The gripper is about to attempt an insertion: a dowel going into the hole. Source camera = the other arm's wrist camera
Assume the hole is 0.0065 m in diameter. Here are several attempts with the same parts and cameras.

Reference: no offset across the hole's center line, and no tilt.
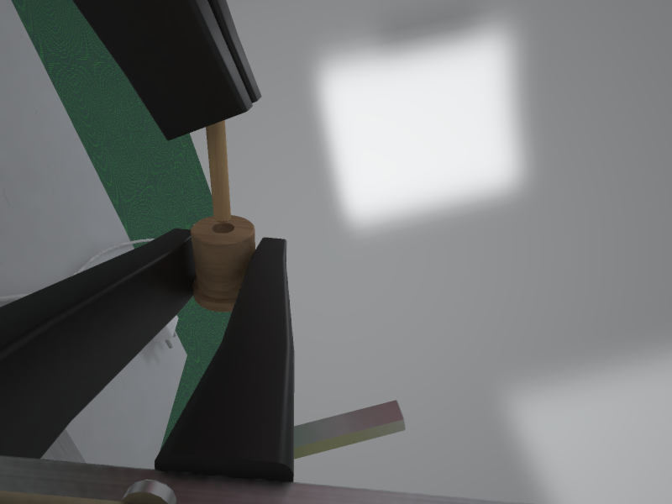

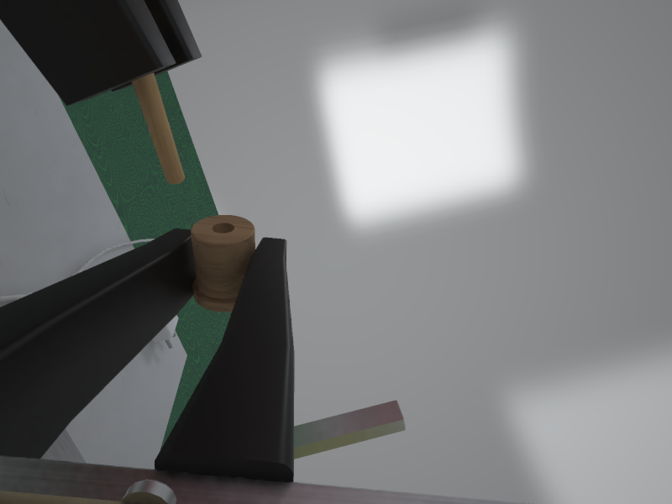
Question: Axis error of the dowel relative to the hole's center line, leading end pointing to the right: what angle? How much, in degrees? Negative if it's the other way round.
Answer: 6
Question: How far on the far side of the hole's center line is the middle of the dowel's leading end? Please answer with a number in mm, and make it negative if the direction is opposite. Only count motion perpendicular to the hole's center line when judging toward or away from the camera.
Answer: 4
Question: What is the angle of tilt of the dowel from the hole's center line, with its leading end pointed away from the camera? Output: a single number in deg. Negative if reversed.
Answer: 19
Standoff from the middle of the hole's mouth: 14 mm

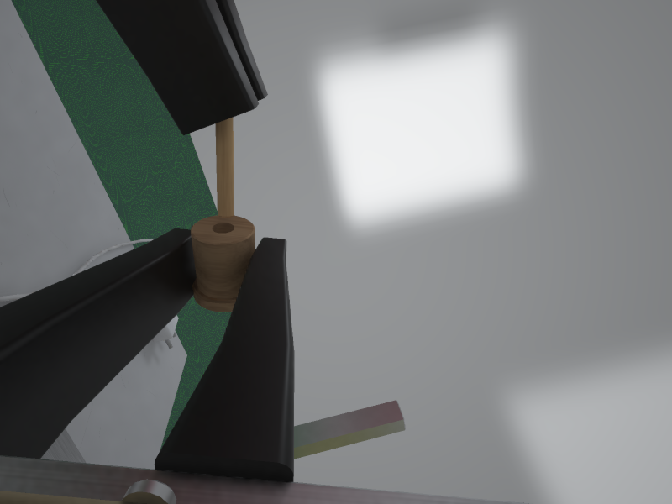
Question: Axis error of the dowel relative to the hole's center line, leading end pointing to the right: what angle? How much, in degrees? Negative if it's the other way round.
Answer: -3
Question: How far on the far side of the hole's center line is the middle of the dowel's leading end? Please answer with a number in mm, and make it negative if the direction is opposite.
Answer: 3
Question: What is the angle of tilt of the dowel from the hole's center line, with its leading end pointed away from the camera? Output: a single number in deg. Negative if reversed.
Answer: -16
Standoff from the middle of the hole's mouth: 2 mm

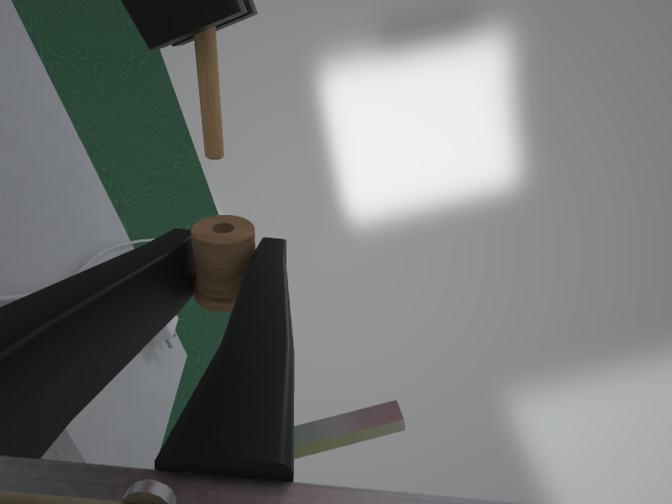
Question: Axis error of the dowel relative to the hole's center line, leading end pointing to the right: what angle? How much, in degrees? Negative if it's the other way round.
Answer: 0
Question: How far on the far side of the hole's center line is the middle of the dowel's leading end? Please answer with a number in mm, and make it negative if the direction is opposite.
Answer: -1
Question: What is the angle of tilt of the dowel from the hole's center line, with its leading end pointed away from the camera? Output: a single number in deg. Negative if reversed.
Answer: 0
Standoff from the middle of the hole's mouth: 22 mm

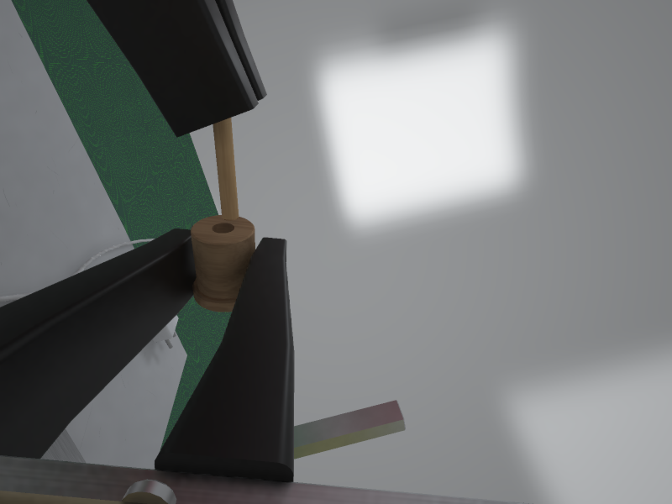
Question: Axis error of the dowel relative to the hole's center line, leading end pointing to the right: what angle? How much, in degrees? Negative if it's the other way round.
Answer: 1
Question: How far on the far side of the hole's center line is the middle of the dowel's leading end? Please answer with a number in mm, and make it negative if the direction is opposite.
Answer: 0
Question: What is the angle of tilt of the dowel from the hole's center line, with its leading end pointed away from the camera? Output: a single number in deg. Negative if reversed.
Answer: -6
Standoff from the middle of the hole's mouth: 3 mm

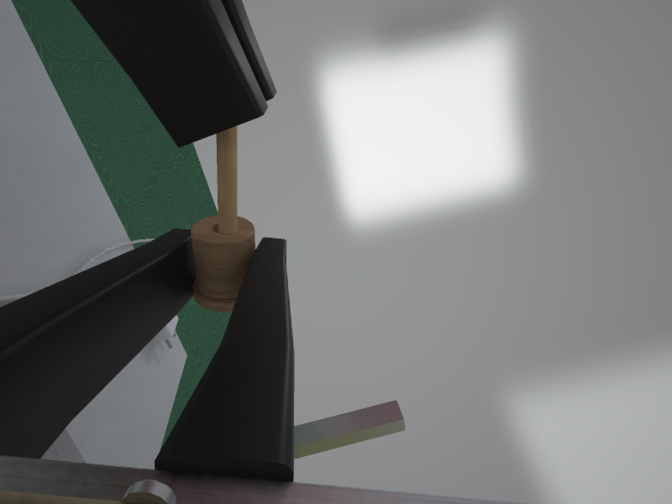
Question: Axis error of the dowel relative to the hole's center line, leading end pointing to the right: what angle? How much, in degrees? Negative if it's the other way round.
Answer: -3
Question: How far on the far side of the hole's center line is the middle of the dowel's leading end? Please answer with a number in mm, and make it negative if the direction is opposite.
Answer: -11
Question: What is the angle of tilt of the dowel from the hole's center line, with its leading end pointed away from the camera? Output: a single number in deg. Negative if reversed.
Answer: -6
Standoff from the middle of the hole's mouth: 5 mm

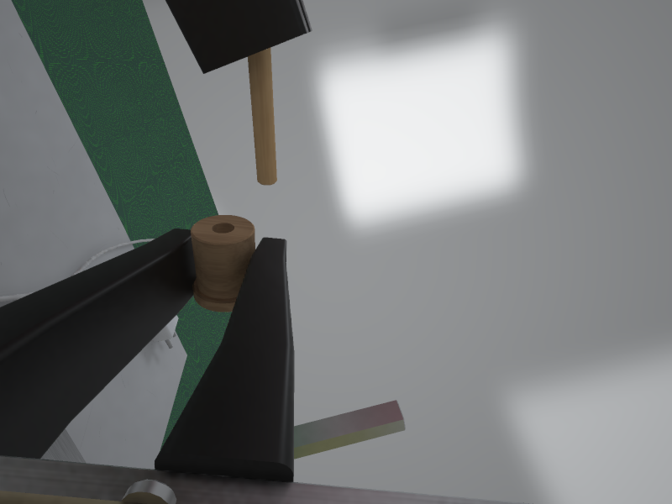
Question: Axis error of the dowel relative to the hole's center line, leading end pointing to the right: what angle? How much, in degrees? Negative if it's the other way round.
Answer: 3
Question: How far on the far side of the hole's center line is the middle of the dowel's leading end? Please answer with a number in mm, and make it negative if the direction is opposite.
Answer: -13
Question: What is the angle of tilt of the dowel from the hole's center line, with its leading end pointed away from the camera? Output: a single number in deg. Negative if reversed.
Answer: 1
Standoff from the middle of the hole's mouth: 20 mm
